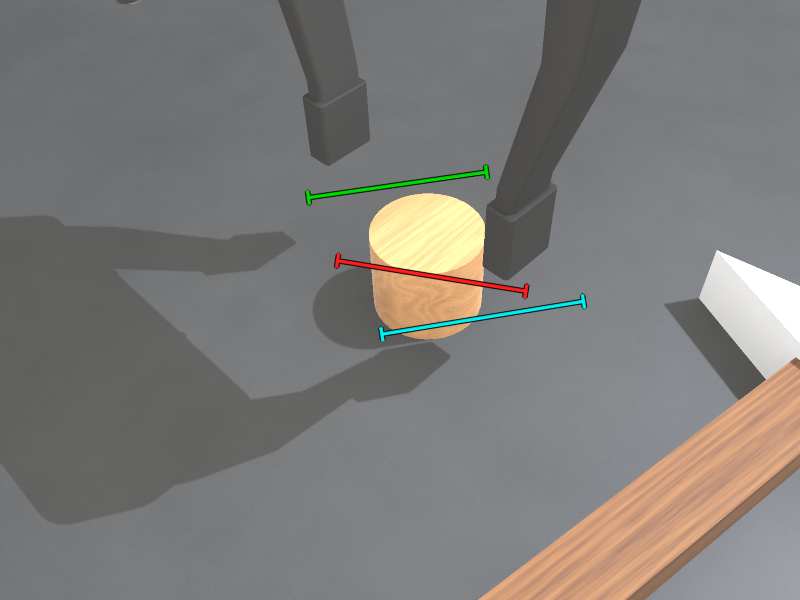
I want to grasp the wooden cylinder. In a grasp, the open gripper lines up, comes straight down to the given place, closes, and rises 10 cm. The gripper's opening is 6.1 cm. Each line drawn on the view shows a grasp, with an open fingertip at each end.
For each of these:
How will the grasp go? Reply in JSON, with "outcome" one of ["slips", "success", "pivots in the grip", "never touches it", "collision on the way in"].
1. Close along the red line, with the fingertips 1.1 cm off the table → {"outcome": "success"}
